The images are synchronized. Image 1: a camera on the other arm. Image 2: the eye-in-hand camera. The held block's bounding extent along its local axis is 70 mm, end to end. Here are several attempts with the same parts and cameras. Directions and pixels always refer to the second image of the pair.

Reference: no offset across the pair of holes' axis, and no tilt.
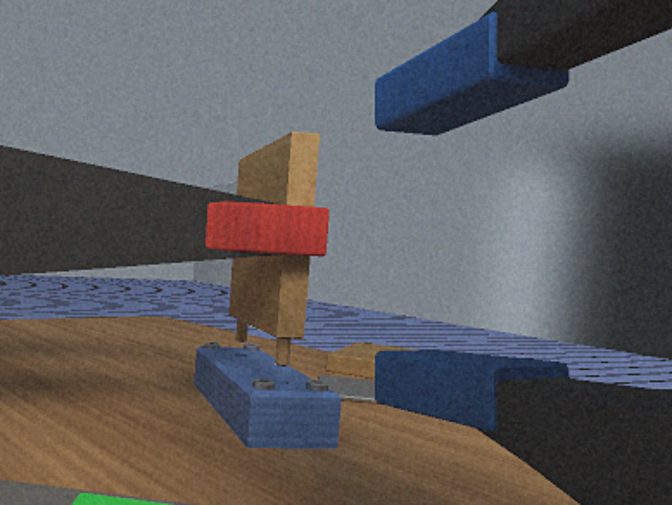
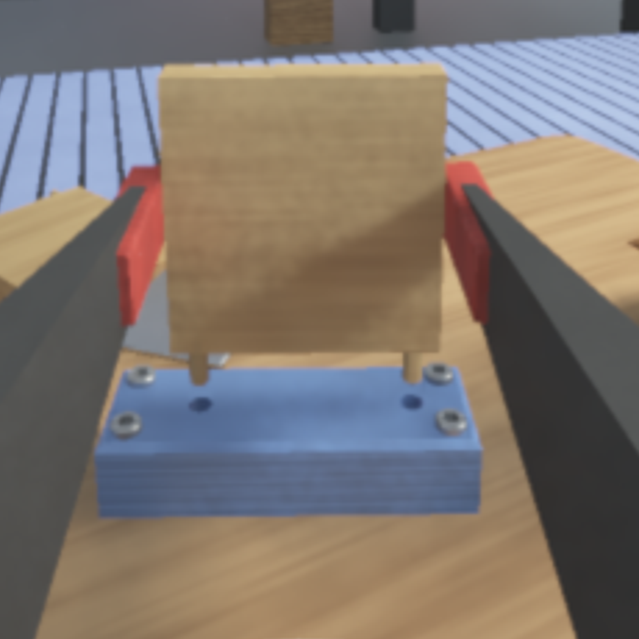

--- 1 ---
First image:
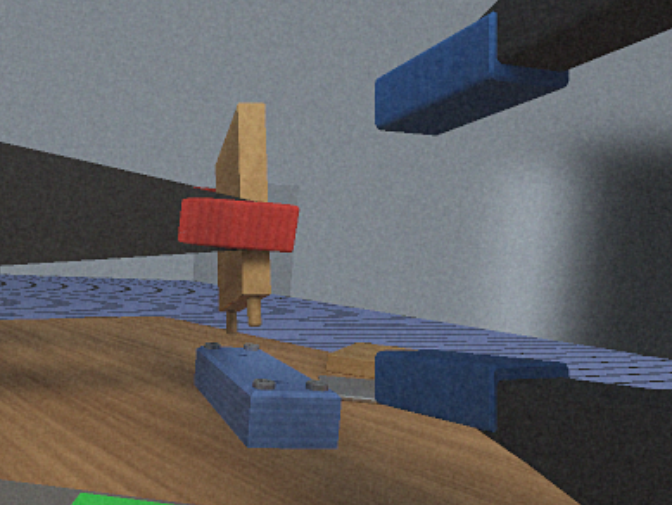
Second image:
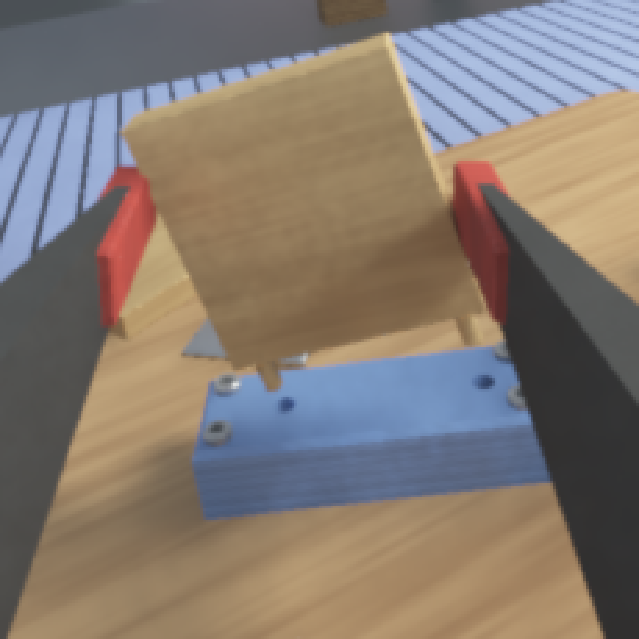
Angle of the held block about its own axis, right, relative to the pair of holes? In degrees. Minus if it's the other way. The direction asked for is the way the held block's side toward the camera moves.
-6

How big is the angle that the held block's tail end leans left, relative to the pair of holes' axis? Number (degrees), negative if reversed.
+12

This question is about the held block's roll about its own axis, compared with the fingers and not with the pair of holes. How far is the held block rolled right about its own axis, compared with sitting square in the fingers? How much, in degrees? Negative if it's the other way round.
-8

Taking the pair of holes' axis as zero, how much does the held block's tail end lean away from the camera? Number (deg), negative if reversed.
-2

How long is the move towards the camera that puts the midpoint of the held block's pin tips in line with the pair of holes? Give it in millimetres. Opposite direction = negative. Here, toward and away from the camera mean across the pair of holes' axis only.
-6

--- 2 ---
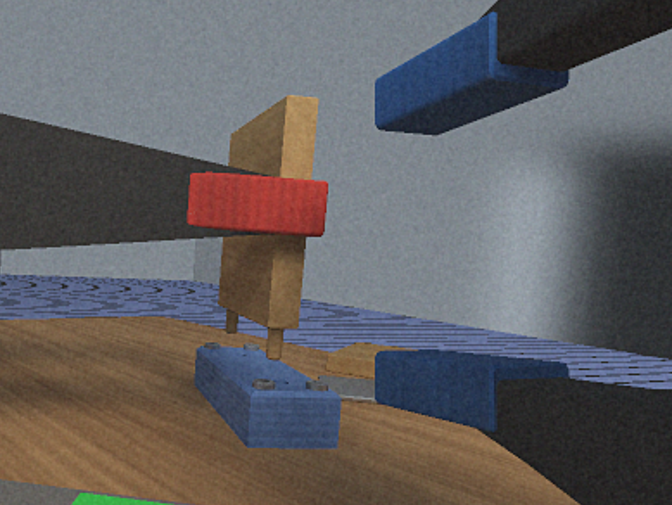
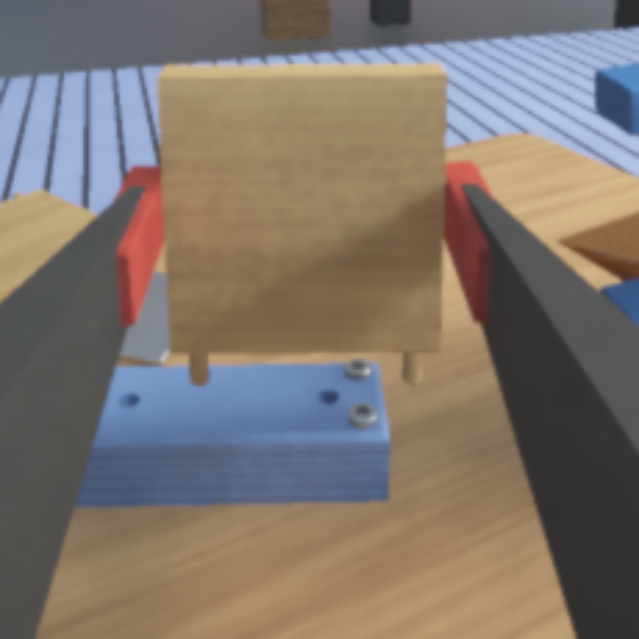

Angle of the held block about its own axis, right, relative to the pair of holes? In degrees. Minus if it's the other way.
0

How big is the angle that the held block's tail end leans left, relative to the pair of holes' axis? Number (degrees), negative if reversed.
-1

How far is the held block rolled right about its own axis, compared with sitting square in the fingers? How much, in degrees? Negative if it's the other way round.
0

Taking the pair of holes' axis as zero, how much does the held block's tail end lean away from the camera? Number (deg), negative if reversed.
0

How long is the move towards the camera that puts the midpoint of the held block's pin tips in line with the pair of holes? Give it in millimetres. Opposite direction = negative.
-10

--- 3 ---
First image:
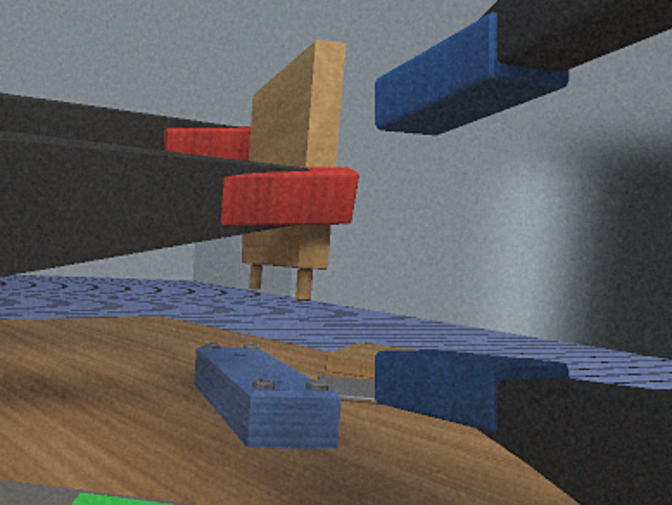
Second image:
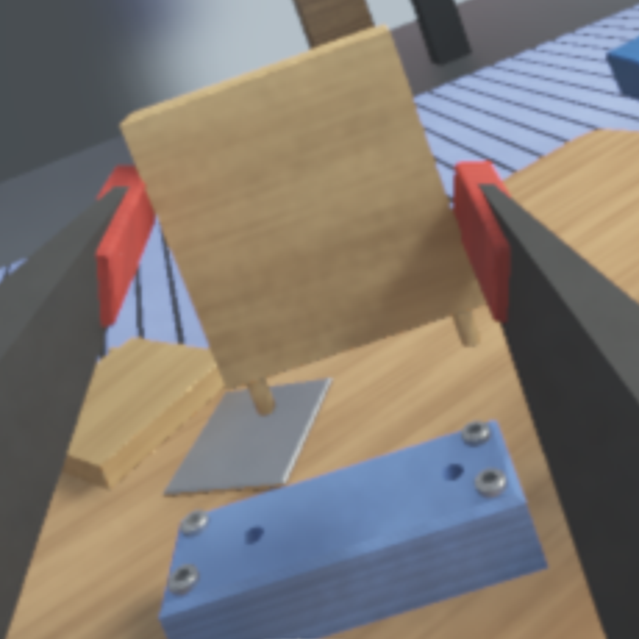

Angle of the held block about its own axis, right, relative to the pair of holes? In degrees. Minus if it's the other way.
0

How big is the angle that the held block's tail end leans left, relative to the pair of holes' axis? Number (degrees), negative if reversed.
0

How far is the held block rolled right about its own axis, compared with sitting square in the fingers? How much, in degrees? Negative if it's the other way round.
-1

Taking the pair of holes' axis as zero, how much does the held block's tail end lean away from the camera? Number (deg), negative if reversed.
0

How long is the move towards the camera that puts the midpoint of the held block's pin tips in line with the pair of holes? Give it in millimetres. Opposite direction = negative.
-2

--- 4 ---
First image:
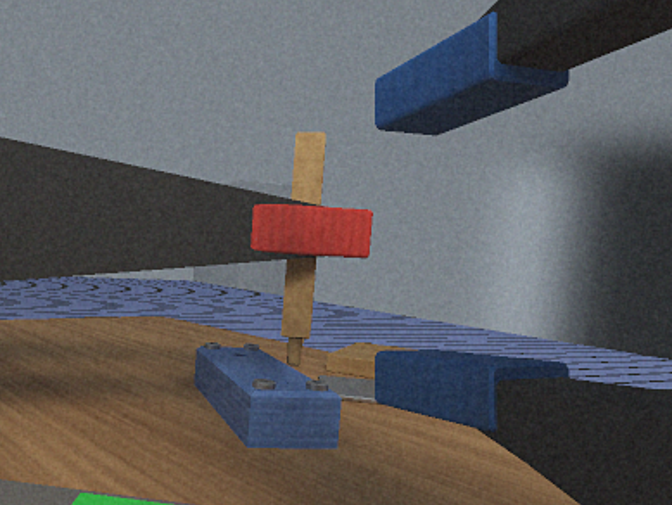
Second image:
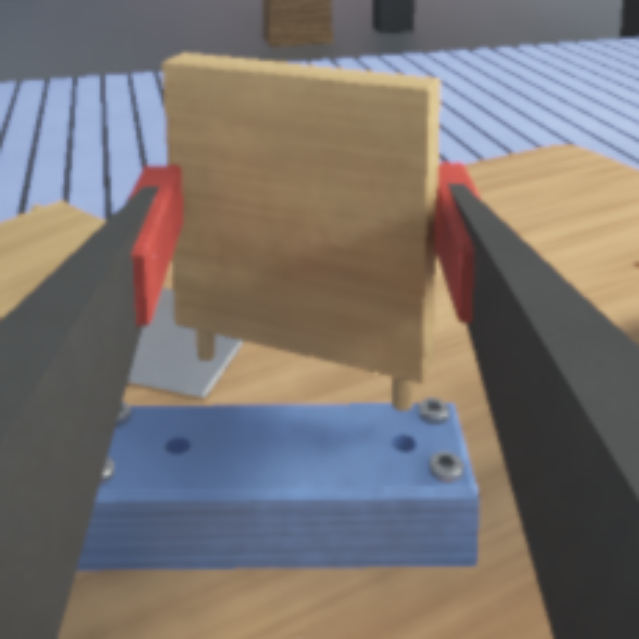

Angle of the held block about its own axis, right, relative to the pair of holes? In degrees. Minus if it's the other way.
-23

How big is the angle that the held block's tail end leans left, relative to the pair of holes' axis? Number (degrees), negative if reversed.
0

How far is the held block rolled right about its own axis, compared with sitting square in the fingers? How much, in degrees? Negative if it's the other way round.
-23

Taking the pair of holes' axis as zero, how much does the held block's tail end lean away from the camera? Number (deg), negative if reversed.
0

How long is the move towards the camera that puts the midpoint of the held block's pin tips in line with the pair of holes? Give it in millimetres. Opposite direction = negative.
+13

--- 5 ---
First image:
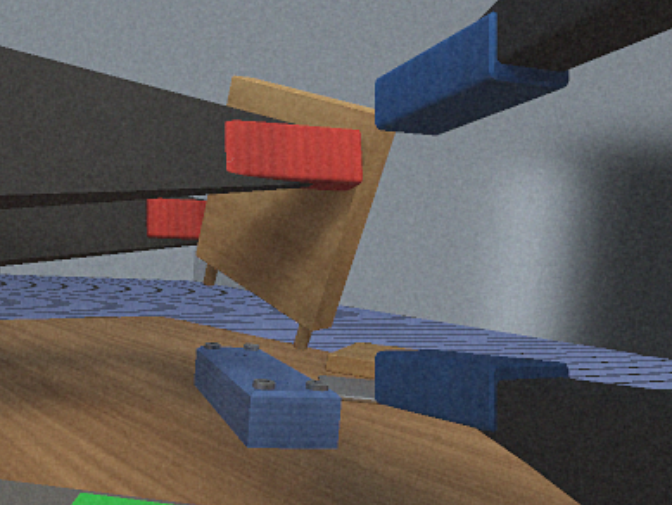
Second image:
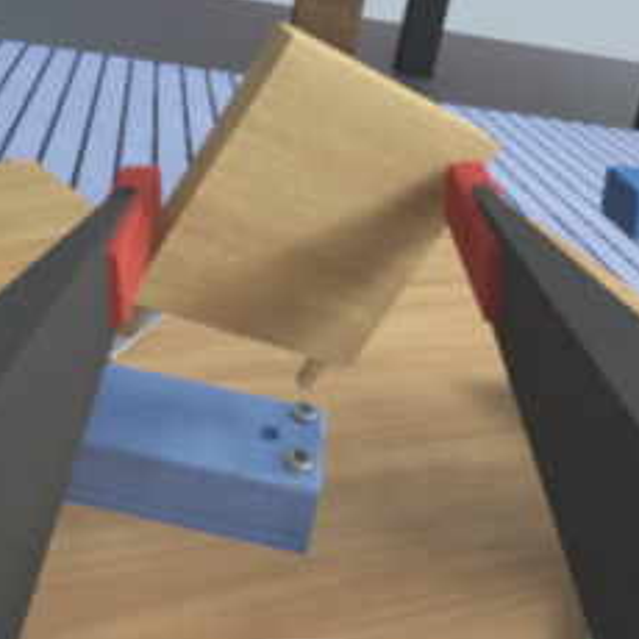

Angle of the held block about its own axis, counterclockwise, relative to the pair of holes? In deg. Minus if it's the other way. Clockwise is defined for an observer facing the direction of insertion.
+27

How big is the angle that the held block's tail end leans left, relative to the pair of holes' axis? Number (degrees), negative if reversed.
-21

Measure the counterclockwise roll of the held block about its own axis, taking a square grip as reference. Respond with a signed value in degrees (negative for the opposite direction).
+24

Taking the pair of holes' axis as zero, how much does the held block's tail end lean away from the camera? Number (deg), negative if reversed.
+2

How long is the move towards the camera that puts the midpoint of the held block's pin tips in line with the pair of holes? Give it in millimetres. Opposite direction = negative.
-8
